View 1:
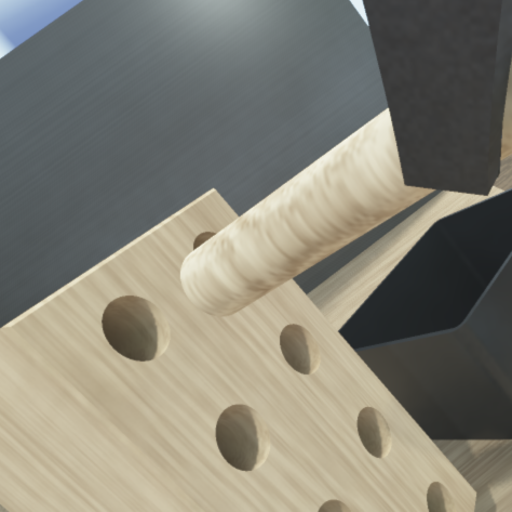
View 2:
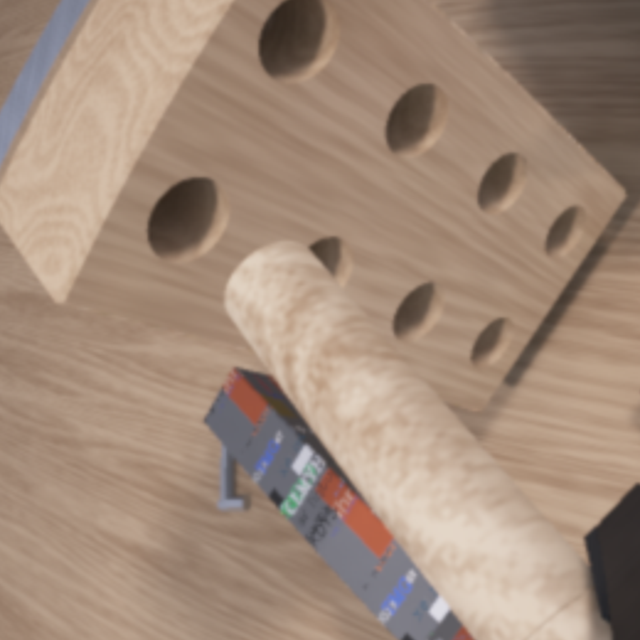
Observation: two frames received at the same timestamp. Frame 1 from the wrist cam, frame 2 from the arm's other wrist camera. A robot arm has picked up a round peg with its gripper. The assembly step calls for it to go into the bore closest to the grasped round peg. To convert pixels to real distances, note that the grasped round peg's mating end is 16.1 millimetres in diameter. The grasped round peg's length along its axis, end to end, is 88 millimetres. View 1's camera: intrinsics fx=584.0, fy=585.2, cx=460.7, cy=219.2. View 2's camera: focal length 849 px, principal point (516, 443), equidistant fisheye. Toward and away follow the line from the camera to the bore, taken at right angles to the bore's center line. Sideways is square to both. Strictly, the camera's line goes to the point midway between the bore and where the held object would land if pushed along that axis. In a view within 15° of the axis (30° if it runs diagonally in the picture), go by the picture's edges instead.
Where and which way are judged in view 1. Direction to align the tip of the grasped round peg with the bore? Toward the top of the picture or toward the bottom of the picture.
Up

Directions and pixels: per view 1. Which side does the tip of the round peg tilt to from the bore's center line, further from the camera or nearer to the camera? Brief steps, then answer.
If it were straight, the round peg would be seen about 48° from end-on
It's seen about 41° from end-on
Its rear end leans 48 - 41 = 7° nearer to the camera, so its tip points further from the camera
=> Further

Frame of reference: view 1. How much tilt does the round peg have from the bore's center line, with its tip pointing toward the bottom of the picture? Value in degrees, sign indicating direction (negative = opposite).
0

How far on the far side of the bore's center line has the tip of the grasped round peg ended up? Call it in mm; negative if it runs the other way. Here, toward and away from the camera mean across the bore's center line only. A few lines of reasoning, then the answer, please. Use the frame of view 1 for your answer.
View 1: tip at (210, 285), bore at (137, 327)
View 2: tip at (265, 277), bore at (189, 220)
Let g be the gap along the axis, d the offset away from view 1's camera, and s the offset downward in view 1
s ≈ 1.5 mm
In view 1 it looks 16.0 mm out along the axis: 0.67 g + 0.75 d - 0.01 s = 16.0
In view 2 it looks -1.3 mm across the axis (down is positive): -0.98 d - 0.18 s = -1.3
Solving: g = 22.7 mm, d = 1.1 mm
=> 1.1
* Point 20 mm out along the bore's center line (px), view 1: (194, 287)
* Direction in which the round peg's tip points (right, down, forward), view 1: [-0.78, 0.44, 0.45]
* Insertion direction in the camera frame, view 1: [-0.81, 0.49, 0.33]
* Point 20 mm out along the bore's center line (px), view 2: (246, 272)
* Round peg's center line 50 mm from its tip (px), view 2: (450, 505)
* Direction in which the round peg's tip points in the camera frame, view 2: [-0.62, -0.68, 0.40]
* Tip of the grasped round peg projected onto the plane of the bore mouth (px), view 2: (198, 218)
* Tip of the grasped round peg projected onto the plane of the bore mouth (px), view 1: (145, 330)

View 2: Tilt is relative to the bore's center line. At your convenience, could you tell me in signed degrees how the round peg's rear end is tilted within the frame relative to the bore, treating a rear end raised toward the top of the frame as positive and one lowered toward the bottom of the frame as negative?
-8°

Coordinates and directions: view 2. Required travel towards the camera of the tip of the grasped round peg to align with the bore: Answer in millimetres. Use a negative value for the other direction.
1.3

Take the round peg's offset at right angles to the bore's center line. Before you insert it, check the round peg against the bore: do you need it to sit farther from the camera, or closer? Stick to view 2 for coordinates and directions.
Closer
